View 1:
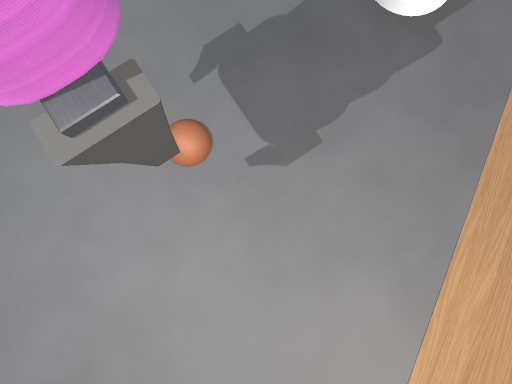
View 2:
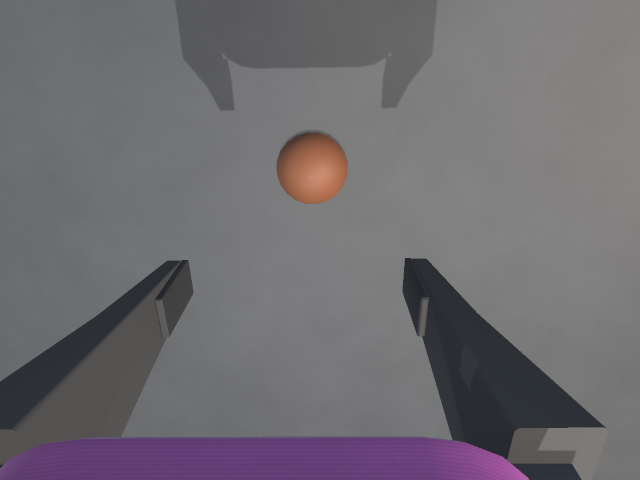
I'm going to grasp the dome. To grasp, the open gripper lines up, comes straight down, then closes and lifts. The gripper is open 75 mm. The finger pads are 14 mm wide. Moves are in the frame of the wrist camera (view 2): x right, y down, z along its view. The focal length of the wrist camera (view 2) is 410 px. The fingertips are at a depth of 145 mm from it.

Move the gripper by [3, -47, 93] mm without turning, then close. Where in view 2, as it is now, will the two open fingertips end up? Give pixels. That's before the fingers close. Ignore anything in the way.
[246, 181] and [376, 179]

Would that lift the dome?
No
